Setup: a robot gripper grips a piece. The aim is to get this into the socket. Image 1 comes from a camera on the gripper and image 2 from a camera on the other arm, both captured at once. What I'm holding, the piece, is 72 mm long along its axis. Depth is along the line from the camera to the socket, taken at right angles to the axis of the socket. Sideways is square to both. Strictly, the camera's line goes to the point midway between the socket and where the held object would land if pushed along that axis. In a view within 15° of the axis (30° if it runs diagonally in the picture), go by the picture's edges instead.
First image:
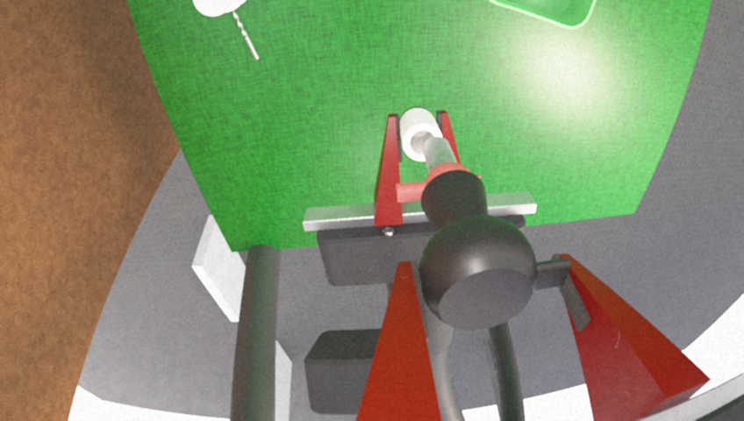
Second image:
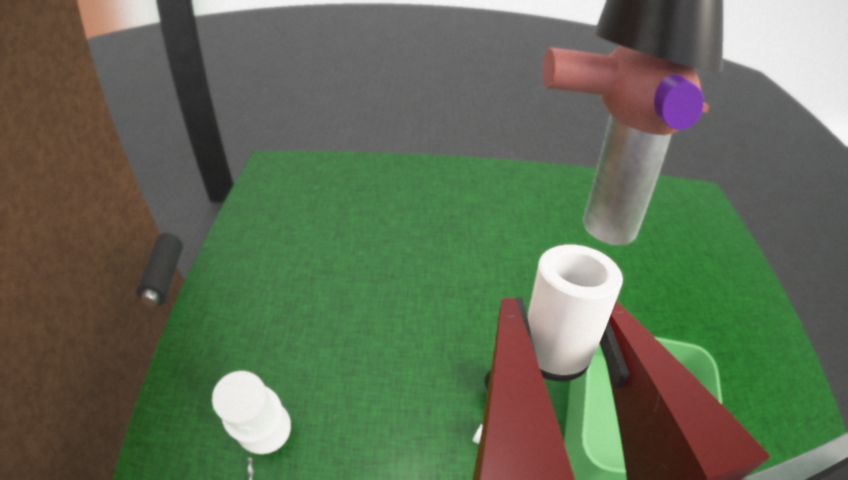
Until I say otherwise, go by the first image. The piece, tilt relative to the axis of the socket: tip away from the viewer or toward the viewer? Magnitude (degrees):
Toward, 5°
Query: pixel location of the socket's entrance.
[422, 142]
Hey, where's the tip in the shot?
[435, 148]
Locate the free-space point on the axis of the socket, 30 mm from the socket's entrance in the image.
[433, 178]
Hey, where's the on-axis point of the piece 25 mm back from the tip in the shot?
[449, 184]
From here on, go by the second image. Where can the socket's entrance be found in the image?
[581, 268]
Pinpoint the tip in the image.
[609, 228]
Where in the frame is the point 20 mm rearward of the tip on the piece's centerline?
[640, 124]
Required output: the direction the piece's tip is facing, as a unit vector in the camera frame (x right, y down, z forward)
[-0.03, 0.79, 0.61]
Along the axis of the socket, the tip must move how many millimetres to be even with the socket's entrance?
8.2 mm
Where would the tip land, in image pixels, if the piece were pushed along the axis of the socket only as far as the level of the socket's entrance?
[598, 265]
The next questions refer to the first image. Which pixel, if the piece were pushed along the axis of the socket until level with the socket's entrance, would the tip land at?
[432, 139]
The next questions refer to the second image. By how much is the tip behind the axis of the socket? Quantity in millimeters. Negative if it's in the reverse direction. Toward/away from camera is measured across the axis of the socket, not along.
+2.7
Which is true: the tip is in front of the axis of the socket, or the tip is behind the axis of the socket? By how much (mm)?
Behind, 2.7 mm
